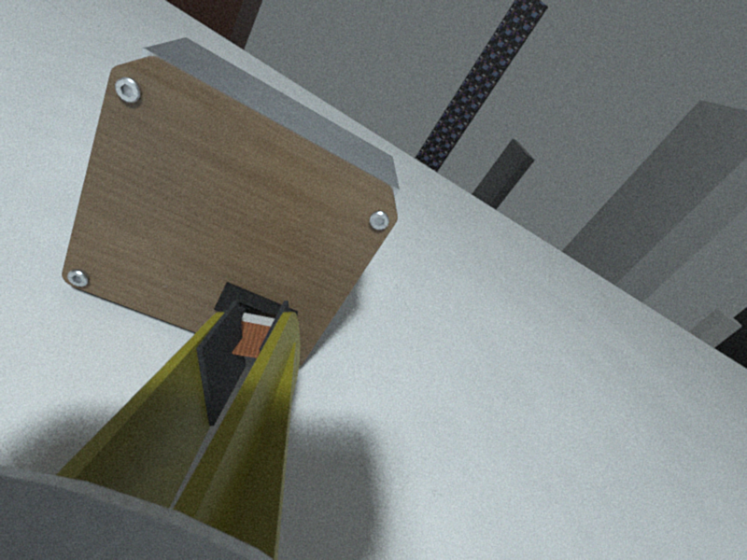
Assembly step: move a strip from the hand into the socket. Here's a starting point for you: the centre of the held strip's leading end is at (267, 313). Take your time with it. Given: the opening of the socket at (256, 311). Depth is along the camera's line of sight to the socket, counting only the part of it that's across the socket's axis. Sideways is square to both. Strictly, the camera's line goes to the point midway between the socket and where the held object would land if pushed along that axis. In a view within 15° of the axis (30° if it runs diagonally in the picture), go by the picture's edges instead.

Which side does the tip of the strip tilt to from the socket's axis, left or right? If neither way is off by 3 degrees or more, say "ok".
ok
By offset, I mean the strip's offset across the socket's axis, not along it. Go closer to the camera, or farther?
Farther.
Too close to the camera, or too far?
Too close.
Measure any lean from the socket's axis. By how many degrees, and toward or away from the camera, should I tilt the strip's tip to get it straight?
16 degrees, toward the camera.
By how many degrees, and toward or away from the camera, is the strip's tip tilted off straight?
16 degrees, away from the camera.
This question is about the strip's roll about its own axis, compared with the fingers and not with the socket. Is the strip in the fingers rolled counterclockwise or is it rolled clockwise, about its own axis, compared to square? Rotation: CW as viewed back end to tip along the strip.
clockwise
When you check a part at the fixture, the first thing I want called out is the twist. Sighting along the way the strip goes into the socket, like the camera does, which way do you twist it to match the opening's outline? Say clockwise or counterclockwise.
clockwise
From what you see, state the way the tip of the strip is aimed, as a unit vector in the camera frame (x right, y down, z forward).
[-0.15, -0.32, 0.94]
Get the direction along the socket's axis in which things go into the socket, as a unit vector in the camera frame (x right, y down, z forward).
[-0.04, -0.55, 0.84]
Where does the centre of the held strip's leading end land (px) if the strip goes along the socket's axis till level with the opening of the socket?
(270, 305)
